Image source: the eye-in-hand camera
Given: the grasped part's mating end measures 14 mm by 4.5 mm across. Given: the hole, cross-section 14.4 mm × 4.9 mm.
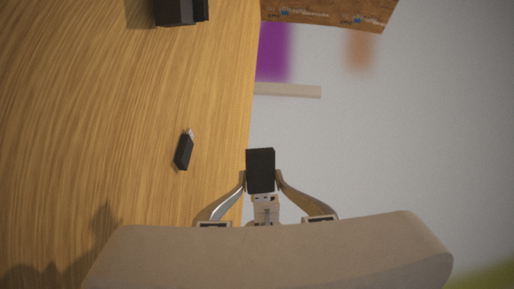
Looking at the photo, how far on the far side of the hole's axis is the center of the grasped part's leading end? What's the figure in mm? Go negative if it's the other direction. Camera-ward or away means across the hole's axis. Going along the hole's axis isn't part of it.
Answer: -14.1

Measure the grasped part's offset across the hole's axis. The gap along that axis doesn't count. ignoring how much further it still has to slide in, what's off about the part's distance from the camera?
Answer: it's too close

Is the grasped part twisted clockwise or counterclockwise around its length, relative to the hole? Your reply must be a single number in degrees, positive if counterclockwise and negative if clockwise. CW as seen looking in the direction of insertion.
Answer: 6

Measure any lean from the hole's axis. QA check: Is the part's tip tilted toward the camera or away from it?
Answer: The tip is tilted 11° toward the camera.

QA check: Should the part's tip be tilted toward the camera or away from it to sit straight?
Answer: The tip should be tilted 11° away from the camera.
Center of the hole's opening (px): [266, 199]
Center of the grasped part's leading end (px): [260, 201]
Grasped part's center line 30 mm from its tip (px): [260, 163]
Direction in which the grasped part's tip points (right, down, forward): [0.02, 0.93, 0.36]
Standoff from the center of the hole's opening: 11.7 mm
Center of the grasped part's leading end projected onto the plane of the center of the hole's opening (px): [261, 211]
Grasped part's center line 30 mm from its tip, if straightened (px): [260, 168]
